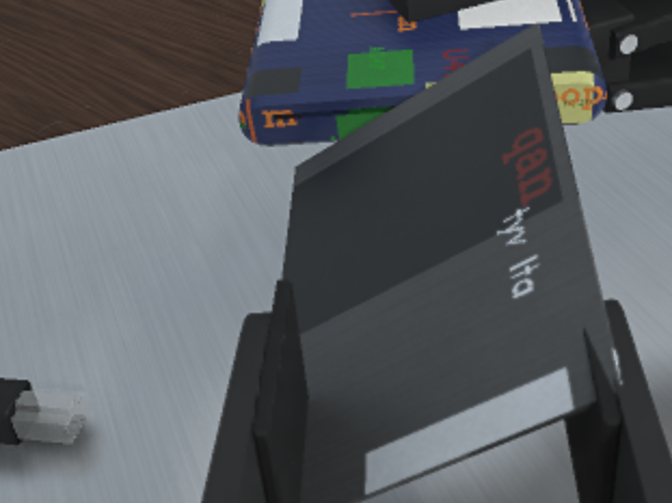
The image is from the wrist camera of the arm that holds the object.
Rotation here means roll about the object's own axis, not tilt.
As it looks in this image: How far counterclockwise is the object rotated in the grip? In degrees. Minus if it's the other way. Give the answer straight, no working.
+32

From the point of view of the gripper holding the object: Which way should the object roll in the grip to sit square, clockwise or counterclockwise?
clockwise

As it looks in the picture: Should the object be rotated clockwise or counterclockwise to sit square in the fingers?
clockwise
